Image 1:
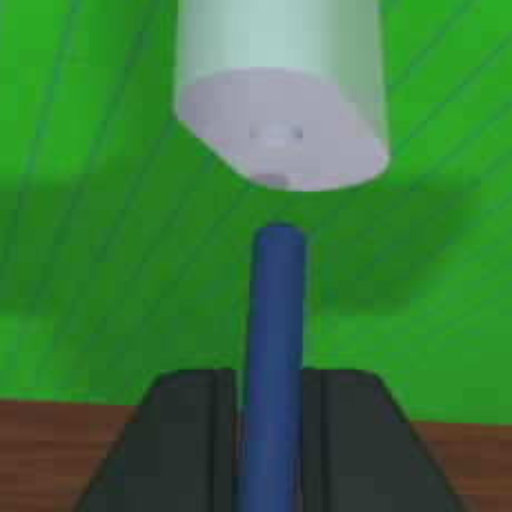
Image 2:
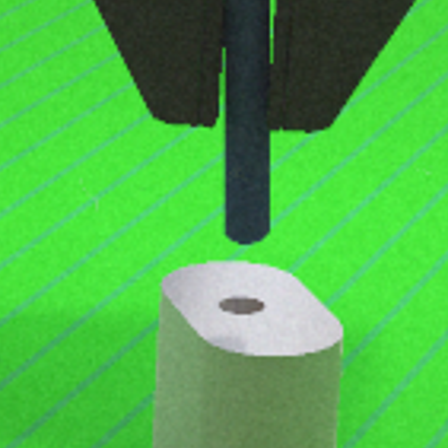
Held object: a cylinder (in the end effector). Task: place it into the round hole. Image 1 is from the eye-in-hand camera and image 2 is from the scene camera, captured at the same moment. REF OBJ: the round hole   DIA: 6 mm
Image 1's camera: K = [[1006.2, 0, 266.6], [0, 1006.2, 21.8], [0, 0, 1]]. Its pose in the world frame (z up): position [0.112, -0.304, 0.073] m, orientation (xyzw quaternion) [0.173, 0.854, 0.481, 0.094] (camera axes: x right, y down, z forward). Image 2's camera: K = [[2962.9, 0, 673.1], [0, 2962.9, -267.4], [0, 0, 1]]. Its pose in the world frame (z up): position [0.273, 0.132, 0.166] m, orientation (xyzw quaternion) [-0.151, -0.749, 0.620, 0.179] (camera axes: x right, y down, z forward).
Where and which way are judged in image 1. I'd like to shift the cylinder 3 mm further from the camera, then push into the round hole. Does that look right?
No. That move goes the wrong way. Tilt the cylinder's back end 3° to the right and 5° further from the camera, pivoting on its leading end. Shift the cylinder 3 mm nearer to the camera. Then guide it straight in.
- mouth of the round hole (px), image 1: (276, 135)
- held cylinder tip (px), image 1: (279, 229)
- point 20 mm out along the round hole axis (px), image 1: (278, 317)
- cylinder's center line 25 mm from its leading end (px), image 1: (267, 478)
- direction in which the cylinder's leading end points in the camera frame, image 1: [0.05, -0.81, 0.59]
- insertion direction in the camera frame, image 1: [-0.01, -0.85, 0.52]
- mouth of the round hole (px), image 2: (241, 305)
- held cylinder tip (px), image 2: (246, 240)
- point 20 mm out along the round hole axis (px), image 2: (250, 155)
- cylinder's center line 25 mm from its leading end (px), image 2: (247, 44)
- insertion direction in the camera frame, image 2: [-0.08, 0.98, 0.17]
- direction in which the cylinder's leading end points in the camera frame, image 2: [-0.02, 1.00, 0.09]
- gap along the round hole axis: 10 mm
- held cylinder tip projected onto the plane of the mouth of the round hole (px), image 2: (242, 313)
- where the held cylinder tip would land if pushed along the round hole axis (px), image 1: (278, 146)

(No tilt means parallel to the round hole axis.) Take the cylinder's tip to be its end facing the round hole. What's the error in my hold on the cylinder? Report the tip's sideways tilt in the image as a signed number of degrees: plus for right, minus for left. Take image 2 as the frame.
3°
